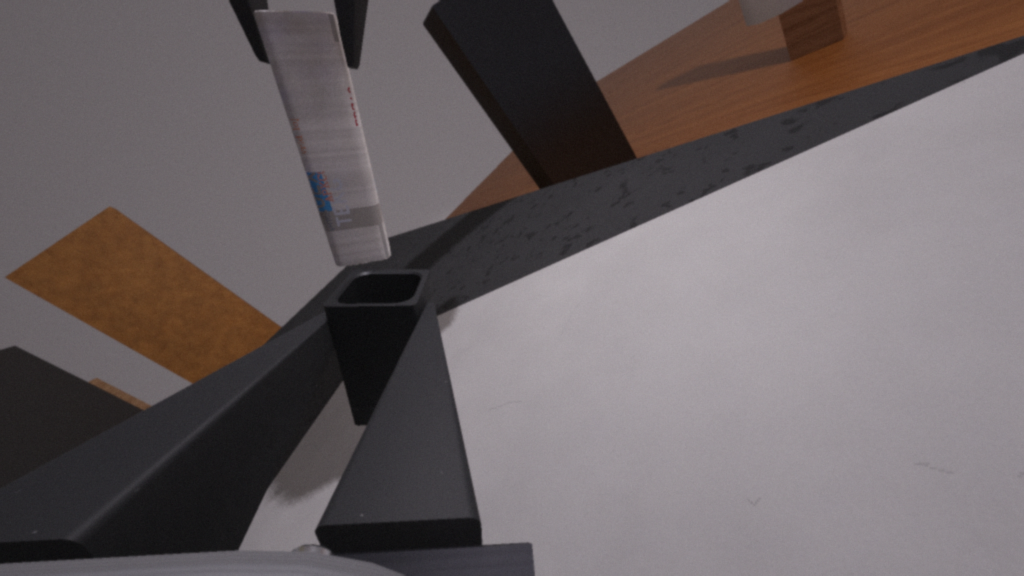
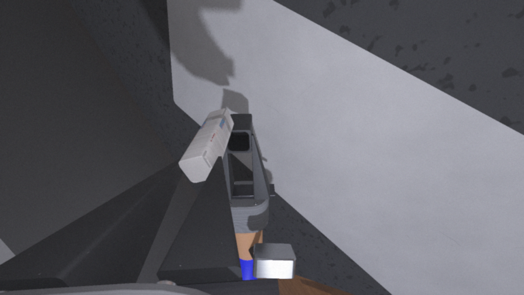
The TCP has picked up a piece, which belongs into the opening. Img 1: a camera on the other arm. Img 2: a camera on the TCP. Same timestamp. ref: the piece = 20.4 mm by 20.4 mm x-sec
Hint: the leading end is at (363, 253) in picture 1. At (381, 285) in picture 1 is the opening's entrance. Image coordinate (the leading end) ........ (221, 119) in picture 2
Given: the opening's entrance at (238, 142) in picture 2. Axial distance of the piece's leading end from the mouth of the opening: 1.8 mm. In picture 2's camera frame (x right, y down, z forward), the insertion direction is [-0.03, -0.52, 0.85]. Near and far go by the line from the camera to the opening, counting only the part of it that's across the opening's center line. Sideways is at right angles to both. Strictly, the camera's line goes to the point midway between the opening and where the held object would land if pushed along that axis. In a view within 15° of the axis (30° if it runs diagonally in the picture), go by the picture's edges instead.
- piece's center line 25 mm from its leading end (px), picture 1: (346, 191)
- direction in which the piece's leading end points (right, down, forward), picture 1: [0.02, 0.85, 0.53]
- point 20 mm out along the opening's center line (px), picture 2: (236, 151)
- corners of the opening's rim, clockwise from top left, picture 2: (225, 132), (248, 132), (249, 151), (228, 151)
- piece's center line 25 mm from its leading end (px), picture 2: (215, 131)
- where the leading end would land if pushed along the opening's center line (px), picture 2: (221, 118)
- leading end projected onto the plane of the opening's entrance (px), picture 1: (364, 257)
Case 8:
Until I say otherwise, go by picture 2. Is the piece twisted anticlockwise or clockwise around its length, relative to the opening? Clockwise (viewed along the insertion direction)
anticlockwise
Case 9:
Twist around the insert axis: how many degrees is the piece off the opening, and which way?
16.9°, counterclockwise
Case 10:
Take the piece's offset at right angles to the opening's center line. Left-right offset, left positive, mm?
23.1 mm
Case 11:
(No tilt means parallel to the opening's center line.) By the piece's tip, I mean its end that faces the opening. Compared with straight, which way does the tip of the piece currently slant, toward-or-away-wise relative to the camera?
Toward the camera
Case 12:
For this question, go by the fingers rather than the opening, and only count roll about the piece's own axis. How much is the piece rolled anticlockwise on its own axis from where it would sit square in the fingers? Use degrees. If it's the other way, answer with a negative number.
+17.2
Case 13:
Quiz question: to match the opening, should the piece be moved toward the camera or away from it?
Away from it
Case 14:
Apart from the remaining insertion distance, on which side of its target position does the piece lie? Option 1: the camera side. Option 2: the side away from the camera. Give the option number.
1
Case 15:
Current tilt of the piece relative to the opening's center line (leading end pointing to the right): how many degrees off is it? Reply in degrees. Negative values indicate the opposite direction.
+0.7
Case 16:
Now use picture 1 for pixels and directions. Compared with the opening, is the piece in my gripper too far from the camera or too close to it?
It's too far from the camera.
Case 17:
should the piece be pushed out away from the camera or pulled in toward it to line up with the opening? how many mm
pulled in toward the camera, 30.5 mm
